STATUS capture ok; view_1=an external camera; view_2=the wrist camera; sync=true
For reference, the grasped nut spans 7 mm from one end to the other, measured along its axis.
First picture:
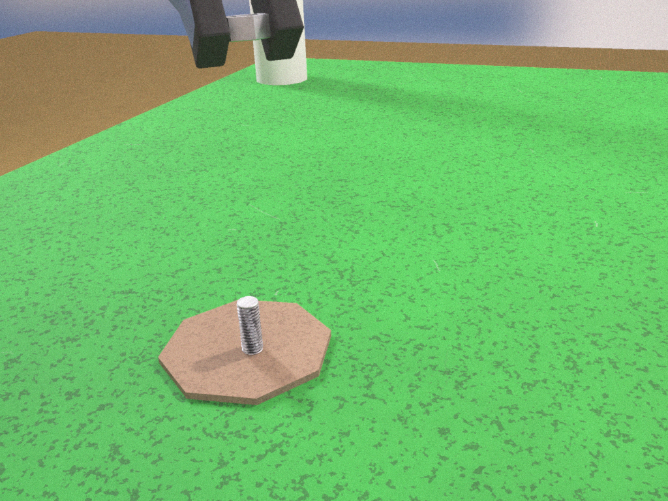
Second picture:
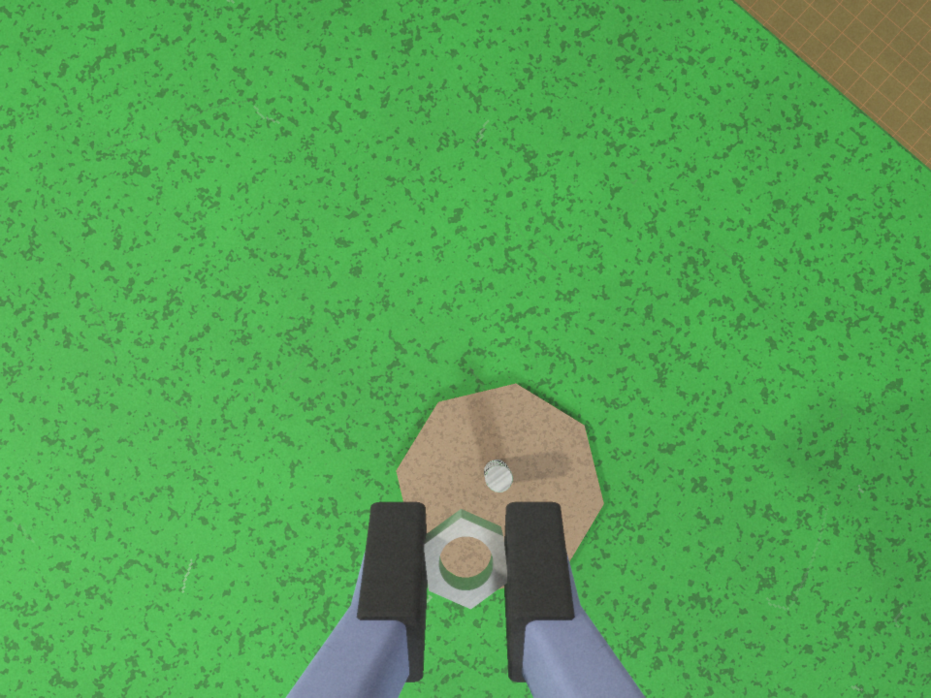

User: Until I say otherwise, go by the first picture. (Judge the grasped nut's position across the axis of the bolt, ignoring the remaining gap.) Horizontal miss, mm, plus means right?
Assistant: 9 mm

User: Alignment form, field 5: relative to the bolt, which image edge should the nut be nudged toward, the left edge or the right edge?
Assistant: Left edge

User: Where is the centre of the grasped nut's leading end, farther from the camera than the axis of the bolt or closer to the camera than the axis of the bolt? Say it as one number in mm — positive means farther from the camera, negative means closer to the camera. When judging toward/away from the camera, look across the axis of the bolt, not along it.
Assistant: 5

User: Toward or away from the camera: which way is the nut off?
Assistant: Away from the camera
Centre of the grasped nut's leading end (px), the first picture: [247, 39]
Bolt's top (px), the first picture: [247, 301]
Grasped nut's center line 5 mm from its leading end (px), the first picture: [245, 21]
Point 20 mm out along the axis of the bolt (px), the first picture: [241, 251]
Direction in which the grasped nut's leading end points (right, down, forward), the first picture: [0.07, 0.92, 0.39]
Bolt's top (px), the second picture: [499, 478]
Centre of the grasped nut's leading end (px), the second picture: [465, 551]
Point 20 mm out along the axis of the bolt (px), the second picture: [502, 486]
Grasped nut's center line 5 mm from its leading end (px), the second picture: [465, 560]
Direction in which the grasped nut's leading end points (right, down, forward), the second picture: [-0.01, -0.02, 1.00]
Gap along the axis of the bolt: 89 mm
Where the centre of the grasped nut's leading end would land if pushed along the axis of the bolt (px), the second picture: [465, 490]
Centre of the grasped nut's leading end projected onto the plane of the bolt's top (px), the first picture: [270, 291]

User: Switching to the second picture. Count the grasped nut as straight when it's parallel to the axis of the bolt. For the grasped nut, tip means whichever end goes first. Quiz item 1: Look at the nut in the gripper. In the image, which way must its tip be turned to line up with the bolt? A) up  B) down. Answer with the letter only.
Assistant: B

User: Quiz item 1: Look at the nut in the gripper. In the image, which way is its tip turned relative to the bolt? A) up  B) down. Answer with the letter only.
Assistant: A
